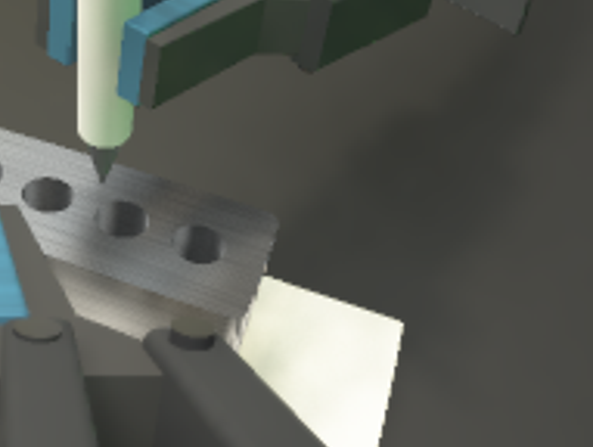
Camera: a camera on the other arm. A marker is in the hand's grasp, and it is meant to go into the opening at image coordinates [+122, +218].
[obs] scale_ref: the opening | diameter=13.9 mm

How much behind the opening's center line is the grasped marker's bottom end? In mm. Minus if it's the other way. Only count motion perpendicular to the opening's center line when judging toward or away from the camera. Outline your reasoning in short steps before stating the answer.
Bottom at [101, 181], opening at [122, 218]
Gap along the axis ≈ 1.3 mm
Pushed straight in, it lands at [101, 185]
Its miss has a component of 30.3 px away from the viewer
Scale that way ≈ 2.56 px/mm
Offset = 30.3 / 2.56 = 11.8 mm
Final answer: 11.8

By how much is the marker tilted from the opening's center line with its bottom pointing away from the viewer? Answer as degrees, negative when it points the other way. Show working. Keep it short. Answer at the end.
If it were straight, the marker would be seen about 50° from end-on
It's seen about 37° from end-on
Its top leans 50 - 37 = 13° toward the viewer, so its bottom points away from the viewer
Final answer: 13

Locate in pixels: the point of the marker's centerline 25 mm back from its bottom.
[105, 119]

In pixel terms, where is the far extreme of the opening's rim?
[124, 200]

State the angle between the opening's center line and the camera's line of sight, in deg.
48 deg

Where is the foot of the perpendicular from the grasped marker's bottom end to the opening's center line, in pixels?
[122, 214]
